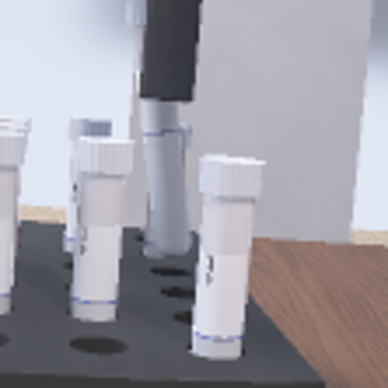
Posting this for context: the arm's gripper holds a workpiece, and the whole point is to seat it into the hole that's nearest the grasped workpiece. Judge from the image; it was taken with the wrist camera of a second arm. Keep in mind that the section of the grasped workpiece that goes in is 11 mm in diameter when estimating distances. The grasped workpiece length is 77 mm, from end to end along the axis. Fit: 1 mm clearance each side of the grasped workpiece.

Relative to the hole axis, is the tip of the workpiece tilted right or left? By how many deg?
right, 11°
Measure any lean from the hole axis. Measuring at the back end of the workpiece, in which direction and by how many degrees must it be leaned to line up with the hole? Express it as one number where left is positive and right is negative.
-11°
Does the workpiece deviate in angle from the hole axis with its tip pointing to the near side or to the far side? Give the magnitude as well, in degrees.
far side, 1°
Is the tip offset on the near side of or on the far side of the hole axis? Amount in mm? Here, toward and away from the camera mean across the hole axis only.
Hard to tell from this view: probably between 7 mm to the near side and 14 mm to the far side. A closer look or another angle would help.
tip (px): (175, 257)
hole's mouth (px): (170, 272)
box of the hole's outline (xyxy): [149, 267, 192, 277]
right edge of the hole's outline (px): (192, 273)
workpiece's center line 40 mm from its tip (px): (160, 124)
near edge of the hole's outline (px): (170, 276)
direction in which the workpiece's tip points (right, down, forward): [0.10, 0.99, 0.09]
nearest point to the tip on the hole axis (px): (171, 256)
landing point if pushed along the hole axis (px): (173, 273)
